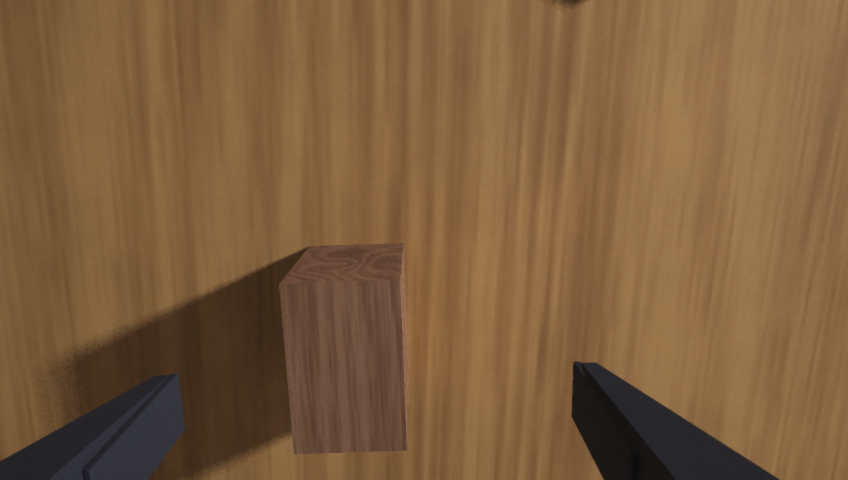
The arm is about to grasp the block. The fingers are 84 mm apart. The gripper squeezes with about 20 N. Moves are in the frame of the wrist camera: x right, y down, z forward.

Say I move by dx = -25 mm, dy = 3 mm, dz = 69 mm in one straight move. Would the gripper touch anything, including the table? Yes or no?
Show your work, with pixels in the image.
Path of the gripper's tip: [377, 395] to [319, 346]
Height above the table: 139 mm to 71 mm
Nothing is in the way.
Answer: No

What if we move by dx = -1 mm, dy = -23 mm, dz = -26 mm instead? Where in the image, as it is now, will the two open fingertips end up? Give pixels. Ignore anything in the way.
[111, 311] and [607, 297]

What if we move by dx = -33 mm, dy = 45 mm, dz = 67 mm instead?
[168, 477] and [420, 470]

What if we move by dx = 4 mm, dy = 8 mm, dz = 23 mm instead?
[236, 405] and [563, 396]
